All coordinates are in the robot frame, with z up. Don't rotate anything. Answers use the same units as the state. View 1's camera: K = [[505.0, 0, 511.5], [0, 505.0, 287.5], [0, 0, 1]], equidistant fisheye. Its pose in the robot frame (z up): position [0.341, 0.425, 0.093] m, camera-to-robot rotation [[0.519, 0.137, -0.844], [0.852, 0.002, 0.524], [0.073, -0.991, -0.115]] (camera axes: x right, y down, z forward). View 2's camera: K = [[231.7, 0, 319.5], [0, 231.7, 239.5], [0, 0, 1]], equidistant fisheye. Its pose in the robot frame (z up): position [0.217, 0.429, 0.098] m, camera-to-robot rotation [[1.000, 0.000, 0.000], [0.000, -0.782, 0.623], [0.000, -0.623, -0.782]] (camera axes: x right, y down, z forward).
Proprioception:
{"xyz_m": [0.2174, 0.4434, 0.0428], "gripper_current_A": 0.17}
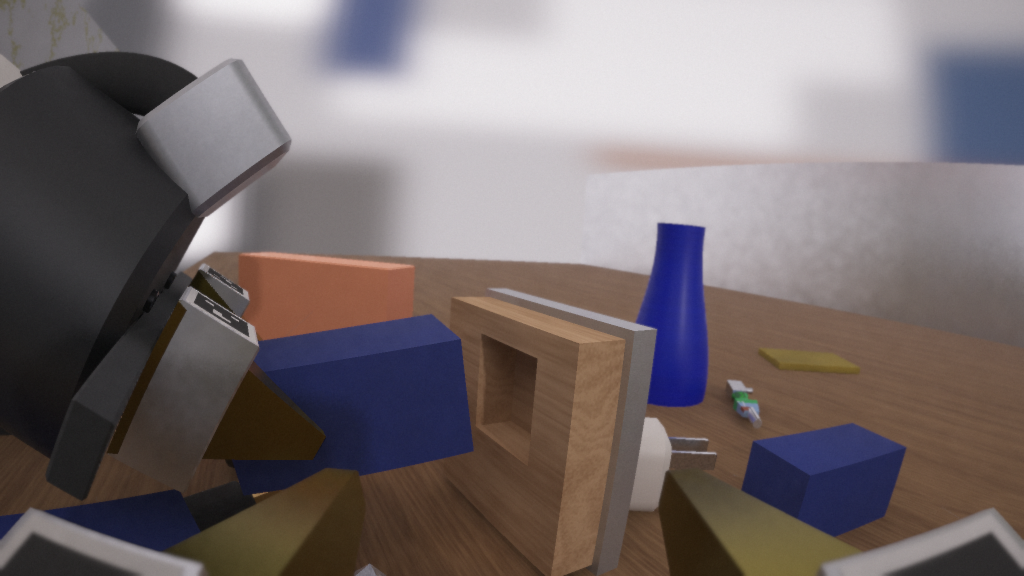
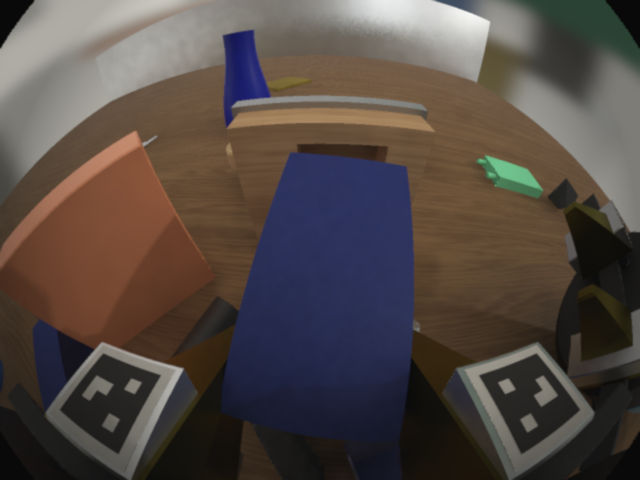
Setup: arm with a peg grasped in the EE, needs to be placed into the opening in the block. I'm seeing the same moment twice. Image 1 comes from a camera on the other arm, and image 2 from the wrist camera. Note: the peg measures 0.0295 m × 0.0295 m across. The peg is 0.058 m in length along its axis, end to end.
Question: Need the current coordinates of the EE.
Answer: [0.2174, 0.4434, 0.0428]

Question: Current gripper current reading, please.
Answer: 0.17 A

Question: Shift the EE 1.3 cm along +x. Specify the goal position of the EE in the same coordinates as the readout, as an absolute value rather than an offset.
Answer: [0.2304, 0.4434, 0.0428]

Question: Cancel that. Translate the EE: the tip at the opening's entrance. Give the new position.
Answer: [0.2178, 0.4597, 0.0361]
